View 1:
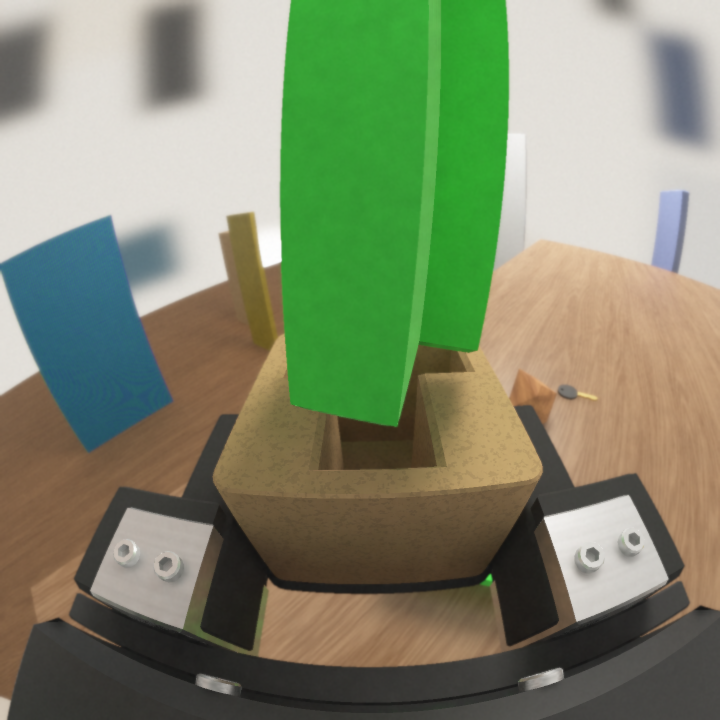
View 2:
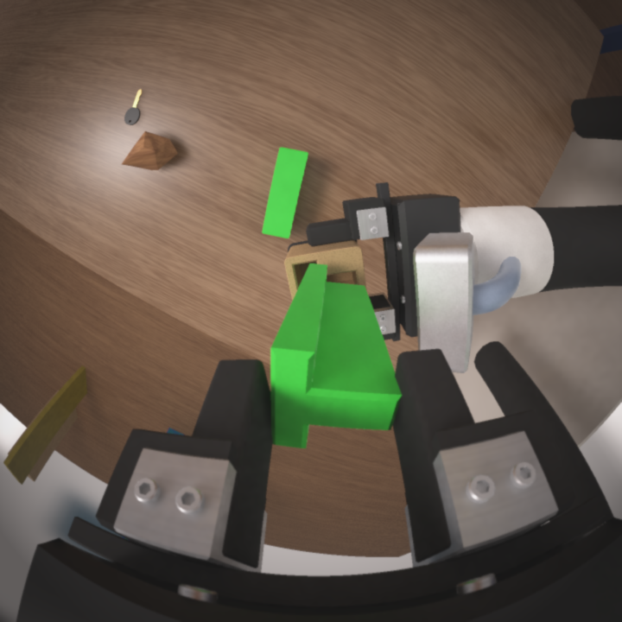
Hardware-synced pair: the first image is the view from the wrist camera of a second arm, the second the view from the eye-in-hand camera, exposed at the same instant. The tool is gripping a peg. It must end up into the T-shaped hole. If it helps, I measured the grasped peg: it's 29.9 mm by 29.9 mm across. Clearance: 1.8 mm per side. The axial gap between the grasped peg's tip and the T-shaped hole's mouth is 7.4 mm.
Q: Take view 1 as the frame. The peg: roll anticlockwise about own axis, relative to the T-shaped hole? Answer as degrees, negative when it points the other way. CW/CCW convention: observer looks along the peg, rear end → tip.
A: -14

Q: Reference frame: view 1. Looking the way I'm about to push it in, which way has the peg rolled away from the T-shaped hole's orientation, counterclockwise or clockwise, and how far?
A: Clockwise, 14°.

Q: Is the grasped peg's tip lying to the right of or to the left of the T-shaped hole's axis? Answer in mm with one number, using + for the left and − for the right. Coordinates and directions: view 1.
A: +0.1

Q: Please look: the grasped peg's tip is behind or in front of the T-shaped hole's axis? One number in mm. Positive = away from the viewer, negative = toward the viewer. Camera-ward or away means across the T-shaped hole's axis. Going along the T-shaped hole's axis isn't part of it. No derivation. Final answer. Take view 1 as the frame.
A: -3.8

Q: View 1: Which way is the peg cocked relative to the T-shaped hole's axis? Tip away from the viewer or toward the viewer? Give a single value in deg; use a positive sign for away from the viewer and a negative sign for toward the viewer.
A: -3

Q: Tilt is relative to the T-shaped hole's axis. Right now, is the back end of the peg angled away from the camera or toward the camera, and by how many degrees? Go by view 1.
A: Away from the camera, 3 degrees

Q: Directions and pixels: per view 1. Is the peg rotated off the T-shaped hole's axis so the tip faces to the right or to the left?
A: left

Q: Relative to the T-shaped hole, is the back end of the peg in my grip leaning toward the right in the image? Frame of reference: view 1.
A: Yes
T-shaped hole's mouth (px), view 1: [375, 385]
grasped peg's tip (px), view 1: [374, 359]
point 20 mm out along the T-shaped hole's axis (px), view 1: [371, 264]
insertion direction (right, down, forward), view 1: [0.05, 0.85, 0.52]
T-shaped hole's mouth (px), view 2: [328, 288]
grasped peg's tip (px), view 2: [335, 292]
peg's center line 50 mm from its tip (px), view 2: [335, 331]
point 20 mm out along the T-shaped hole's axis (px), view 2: [329, 302]
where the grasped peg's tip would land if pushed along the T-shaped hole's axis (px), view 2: [335, 287]
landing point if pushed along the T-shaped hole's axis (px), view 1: [375, 399]

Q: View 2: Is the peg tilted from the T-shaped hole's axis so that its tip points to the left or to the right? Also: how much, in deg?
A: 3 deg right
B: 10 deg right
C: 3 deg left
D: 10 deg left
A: A

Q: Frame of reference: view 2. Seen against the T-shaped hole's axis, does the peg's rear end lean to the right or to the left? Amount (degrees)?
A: left, 3 deg
